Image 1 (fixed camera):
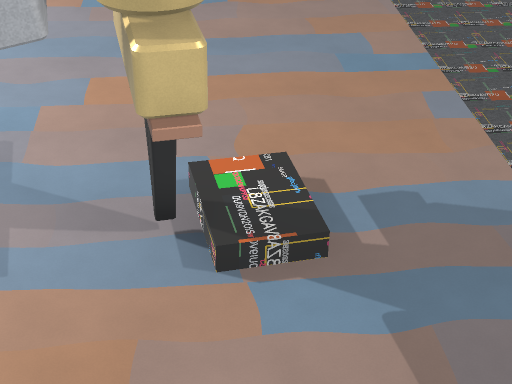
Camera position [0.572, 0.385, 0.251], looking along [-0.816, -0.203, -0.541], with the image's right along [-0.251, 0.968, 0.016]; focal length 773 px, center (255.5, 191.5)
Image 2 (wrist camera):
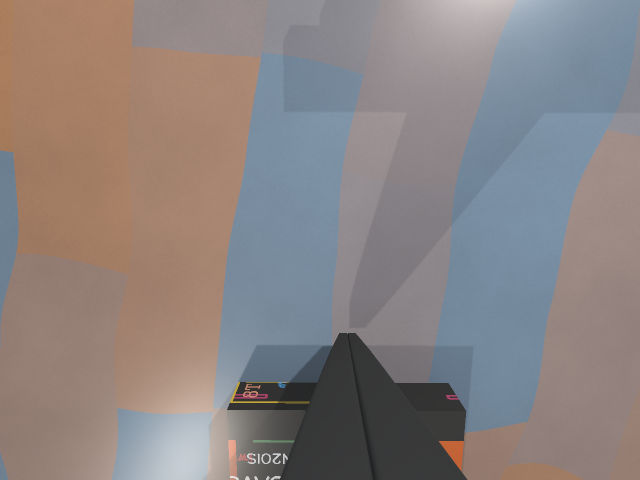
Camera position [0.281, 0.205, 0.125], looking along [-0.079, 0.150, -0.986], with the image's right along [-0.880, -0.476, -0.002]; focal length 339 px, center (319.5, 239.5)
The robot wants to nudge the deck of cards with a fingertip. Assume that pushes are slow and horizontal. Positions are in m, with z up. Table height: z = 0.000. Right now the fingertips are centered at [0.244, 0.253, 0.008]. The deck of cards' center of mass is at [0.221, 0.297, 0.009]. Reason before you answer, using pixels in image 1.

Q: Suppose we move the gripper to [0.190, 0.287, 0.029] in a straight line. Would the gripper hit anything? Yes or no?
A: Path of the gripper's tip: [164, 218] to [250, 146]
Height above the table: 0.008 m to 0.029 m
After 0.018 m, a finger hits the deck of cards at [197, 191].
Answer: Yes
